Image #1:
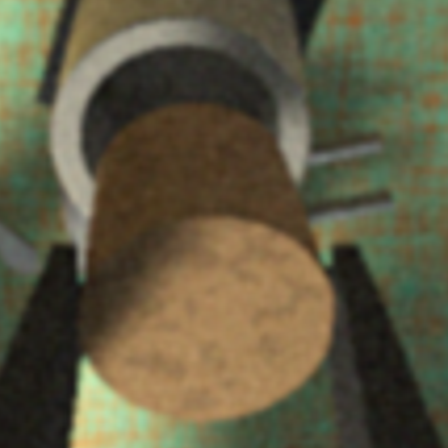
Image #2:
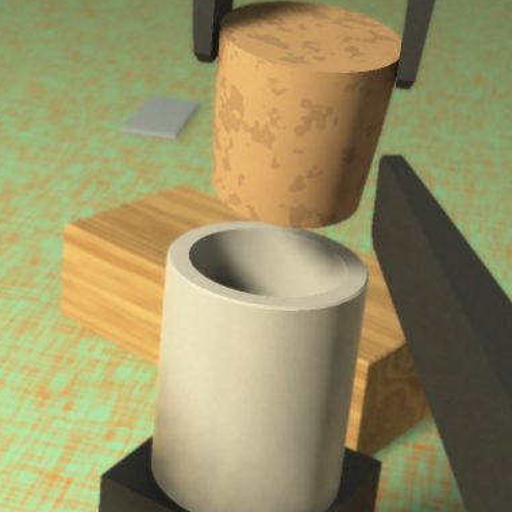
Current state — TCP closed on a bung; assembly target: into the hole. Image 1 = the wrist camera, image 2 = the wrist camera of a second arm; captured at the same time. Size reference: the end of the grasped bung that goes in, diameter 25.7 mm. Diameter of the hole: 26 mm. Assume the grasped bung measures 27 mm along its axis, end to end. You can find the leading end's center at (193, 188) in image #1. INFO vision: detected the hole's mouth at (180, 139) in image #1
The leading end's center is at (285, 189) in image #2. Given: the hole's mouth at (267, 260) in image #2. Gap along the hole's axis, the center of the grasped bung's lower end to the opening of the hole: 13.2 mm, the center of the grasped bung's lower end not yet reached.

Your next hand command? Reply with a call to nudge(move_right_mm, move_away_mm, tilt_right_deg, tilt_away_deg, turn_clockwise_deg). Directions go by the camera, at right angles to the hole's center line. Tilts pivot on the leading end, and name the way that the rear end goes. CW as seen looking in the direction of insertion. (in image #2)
nudge(-1.5, 0.9, -2, 8, 0)
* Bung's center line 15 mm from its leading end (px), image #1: (200, 260)
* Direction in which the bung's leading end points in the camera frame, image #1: [-0.07, -0.56, 0.82]
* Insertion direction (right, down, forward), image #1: [-0.01, -0.45, 0.89]
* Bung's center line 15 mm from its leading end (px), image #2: (299, 104)
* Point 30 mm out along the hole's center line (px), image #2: (287, 85)
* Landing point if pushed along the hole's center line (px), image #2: (277, 264)
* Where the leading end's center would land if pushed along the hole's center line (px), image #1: (193, 144)
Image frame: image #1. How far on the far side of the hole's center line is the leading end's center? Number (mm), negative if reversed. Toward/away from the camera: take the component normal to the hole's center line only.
0.6
